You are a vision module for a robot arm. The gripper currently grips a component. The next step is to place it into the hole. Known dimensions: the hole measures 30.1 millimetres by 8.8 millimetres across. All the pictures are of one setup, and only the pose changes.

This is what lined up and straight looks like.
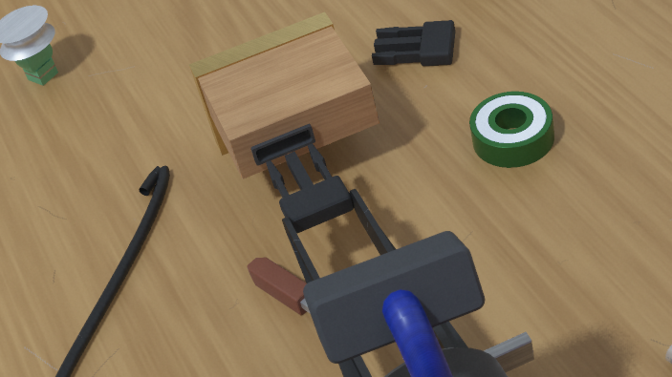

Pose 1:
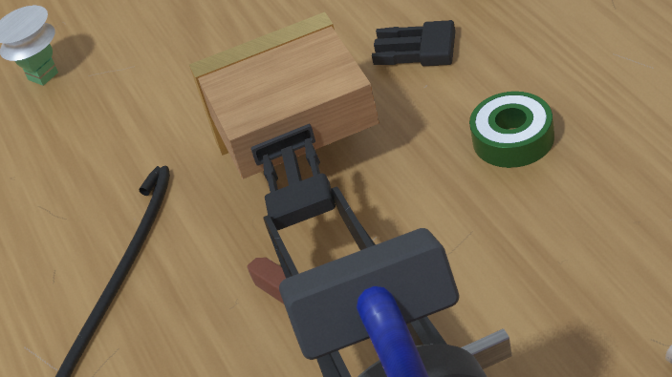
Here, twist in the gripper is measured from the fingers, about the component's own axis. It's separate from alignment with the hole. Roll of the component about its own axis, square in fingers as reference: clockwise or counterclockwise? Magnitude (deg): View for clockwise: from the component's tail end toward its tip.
8 degrees counterclockwise
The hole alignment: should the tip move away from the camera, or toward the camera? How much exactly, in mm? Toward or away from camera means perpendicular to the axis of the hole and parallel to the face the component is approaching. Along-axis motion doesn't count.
0 mm
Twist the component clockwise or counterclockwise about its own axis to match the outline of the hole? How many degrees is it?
8 degrees clockwise
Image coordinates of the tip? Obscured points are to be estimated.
[288, 151]

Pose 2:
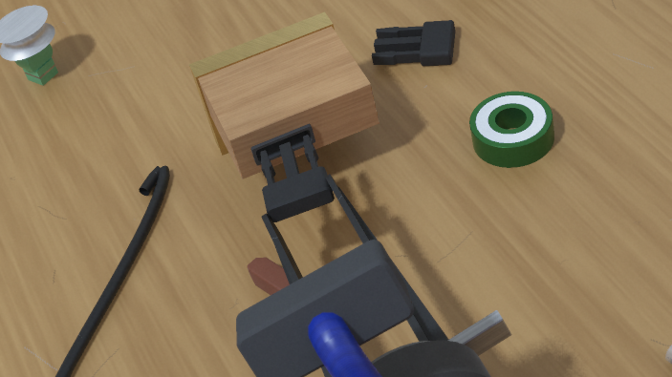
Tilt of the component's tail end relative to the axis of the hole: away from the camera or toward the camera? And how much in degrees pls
6 degrees toward
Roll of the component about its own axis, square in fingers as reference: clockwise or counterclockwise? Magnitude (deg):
8 degrees clockwise
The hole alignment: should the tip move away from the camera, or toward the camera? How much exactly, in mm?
6 mm away
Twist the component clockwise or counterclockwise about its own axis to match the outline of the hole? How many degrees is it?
5 degrees clockwise
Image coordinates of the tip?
[286, 148]

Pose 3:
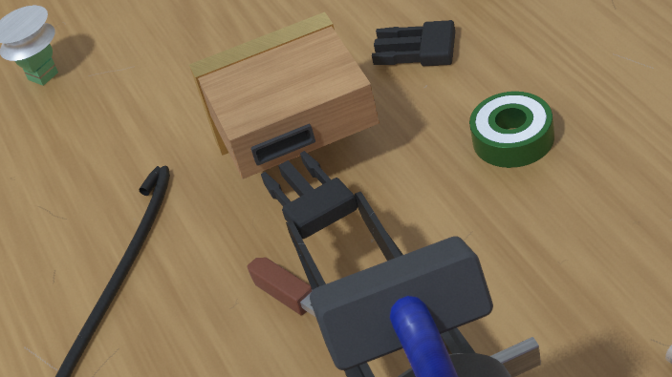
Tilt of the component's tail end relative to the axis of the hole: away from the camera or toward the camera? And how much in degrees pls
0 degrees
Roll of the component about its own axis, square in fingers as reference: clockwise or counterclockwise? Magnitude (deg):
0 degrees
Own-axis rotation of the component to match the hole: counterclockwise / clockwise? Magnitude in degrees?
0 degrees
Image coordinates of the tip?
[284, 167]

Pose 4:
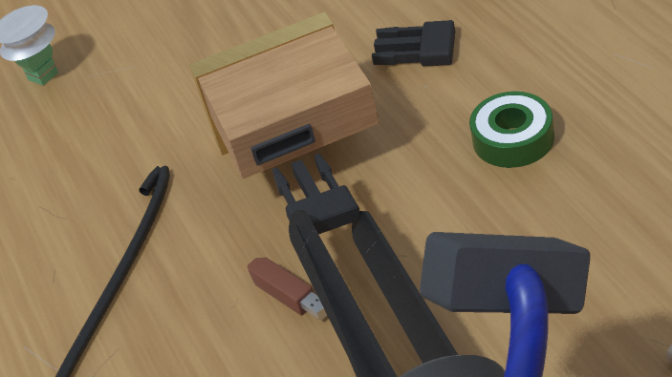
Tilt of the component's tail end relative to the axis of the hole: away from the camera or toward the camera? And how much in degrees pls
0 degrees
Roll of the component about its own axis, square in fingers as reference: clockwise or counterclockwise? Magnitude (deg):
25 degrees counterclockwise
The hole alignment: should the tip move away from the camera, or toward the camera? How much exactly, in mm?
6 mm toward
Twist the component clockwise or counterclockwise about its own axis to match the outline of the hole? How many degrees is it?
5 degrees counterclockwise
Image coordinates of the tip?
[297, 166]

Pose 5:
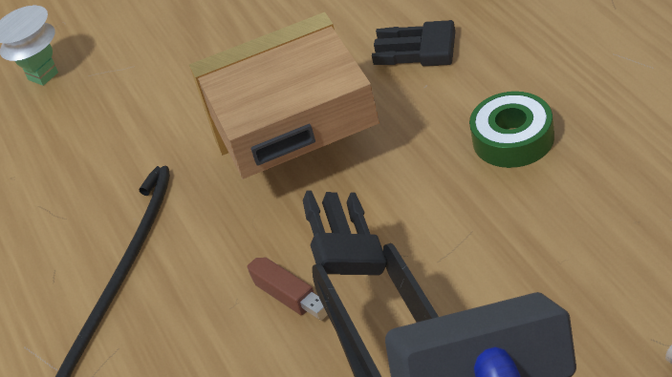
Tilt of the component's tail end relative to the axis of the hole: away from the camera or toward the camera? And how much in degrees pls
2 degrees away
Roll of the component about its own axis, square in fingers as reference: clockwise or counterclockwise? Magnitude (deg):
17 degrees clockwise
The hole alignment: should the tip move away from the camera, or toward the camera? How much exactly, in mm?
2 mm away
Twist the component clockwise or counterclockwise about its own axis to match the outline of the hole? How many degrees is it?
28 degrees counterclockwise
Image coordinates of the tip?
[329, 196]

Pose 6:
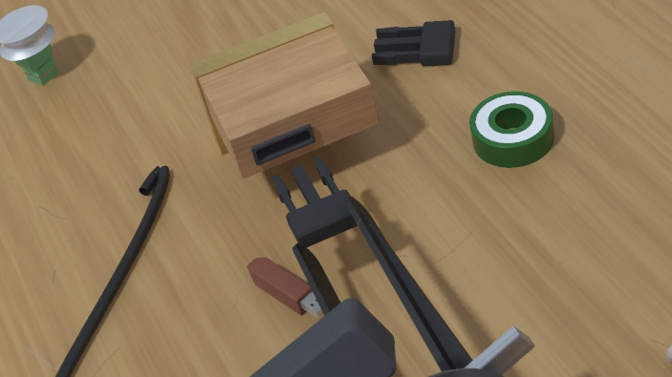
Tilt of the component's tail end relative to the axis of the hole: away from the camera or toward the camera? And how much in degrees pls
0 degrees
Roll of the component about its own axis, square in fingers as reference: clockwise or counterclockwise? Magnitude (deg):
28 degrees clockwise
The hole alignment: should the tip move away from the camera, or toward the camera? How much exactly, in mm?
0 mm
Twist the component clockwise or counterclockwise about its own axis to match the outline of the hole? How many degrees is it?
0 degrees
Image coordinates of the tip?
[297, 171]

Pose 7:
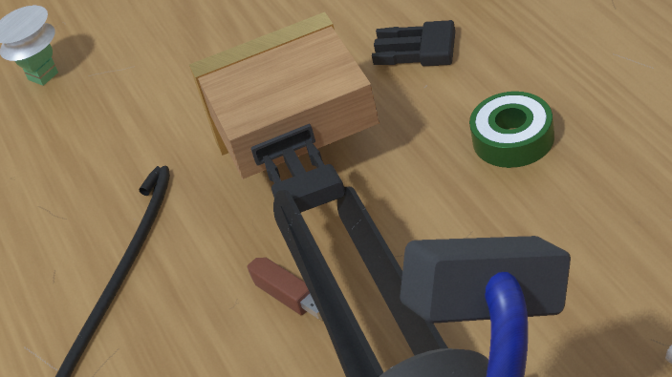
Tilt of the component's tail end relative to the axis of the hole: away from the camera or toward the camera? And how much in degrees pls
10 degrees toward
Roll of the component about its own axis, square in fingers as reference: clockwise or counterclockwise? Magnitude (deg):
24 degrees counterclockwise
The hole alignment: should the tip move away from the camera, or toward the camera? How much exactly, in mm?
2 mm toward
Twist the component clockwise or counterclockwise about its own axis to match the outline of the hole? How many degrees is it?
1 degree counterclockwise
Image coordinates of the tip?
[288, 154]
